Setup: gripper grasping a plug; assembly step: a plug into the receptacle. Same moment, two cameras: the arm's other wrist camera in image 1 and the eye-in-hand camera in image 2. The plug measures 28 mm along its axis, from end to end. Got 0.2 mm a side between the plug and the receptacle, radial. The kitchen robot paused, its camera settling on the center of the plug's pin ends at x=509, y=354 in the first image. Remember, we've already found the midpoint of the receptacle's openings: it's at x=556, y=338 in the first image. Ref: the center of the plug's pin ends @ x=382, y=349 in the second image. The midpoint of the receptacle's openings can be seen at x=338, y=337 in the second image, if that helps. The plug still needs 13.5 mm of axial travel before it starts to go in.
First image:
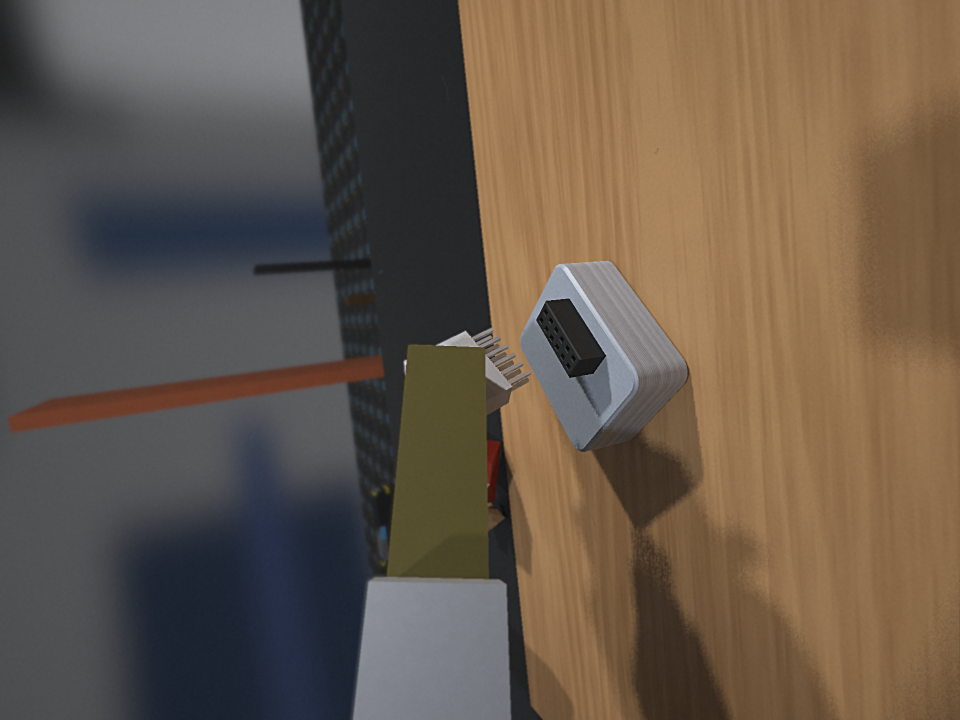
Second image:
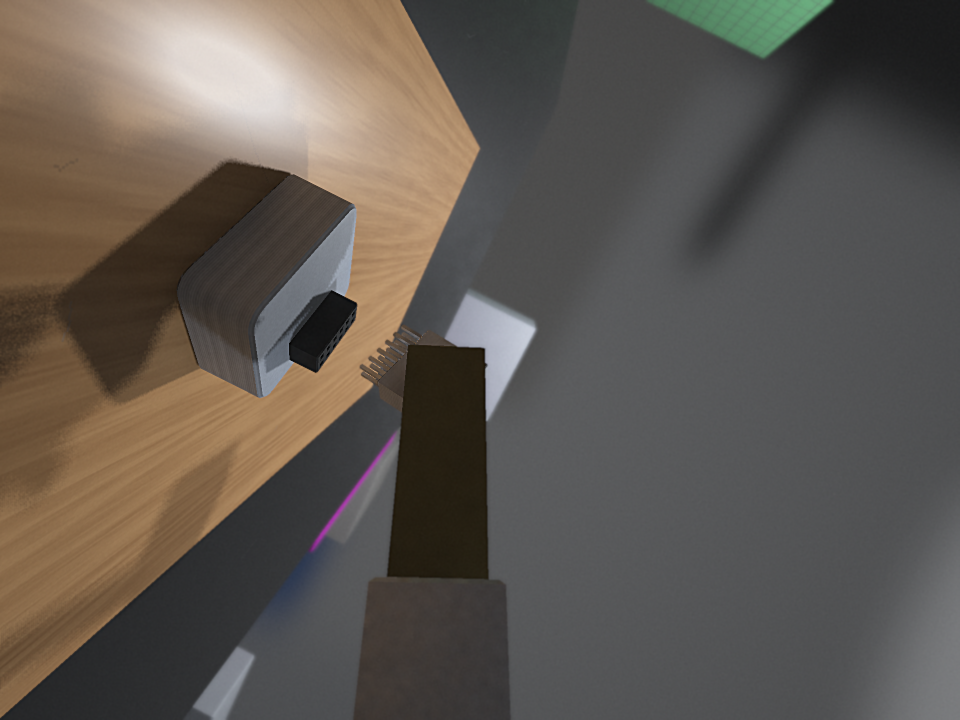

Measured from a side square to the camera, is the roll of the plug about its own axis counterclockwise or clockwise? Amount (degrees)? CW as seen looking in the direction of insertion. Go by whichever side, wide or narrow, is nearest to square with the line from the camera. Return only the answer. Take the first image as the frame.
28 degrees counterclockwise
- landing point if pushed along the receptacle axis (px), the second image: x=339, y=327
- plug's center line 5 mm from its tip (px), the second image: x=396, y=358
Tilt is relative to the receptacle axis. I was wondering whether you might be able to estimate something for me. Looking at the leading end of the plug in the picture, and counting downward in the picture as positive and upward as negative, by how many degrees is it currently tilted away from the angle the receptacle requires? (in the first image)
-17°
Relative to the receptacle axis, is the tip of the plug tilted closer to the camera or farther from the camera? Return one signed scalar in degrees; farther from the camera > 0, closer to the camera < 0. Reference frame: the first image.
-2
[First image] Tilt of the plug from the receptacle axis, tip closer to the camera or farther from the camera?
closer
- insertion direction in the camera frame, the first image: [0.90, -0.13, 0.41]
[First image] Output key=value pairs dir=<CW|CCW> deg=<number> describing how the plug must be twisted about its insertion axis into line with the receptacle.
dir=CW deg=2
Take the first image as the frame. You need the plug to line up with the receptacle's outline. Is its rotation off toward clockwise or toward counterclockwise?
It's off toward counterclockwise.
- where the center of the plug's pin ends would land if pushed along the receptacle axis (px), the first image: x=549, y=348
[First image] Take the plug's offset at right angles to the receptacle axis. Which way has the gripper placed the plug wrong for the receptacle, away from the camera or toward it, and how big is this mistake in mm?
Away from the camera, 4.0 mm.
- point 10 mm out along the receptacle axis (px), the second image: x=369, y=353
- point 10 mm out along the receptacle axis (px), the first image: x=526, y=343
